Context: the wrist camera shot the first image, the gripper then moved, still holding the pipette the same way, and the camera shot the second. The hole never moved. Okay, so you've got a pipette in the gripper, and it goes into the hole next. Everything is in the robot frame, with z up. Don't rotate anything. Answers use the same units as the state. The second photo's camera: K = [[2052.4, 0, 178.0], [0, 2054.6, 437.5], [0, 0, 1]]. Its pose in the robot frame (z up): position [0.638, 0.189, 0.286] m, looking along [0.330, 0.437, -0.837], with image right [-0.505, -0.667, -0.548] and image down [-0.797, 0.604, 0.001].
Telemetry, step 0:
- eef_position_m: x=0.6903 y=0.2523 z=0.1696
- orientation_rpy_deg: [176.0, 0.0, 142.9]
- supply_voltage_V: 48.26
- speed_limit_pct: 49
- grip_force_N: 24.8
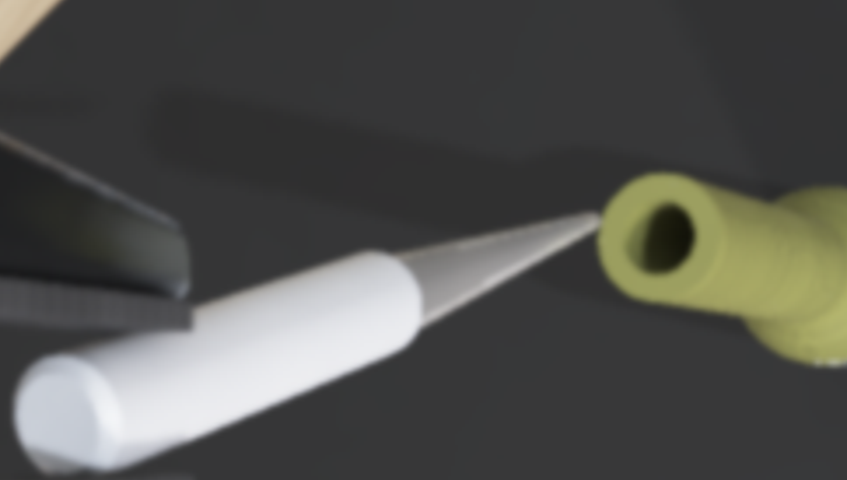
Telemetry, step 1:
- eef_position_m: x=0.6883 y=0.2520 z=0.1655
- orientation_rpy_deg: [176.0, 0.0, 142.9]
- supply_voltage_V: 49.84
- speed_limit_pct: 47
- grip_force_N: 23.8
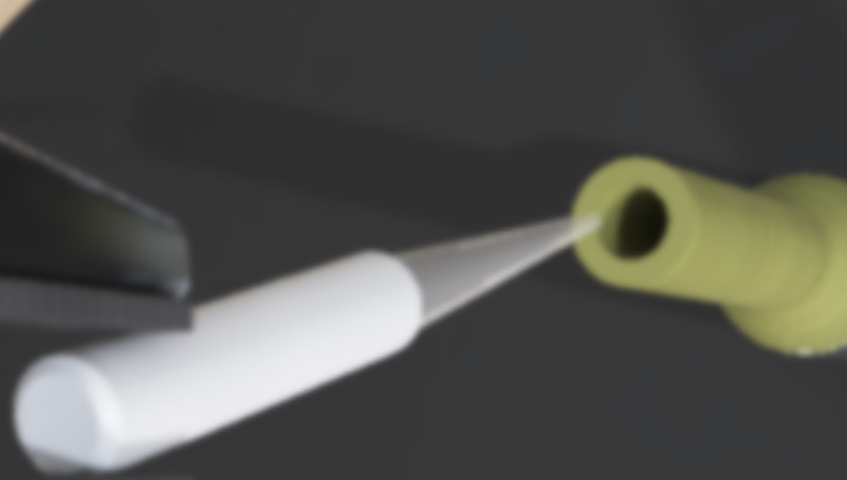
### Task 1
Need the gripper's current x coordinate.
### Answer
0.6883

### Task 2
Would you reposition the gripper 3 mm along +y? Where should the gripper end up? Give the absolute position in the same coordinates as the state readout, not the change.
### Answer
x=0.6883 y=0.2550 z=0.1655
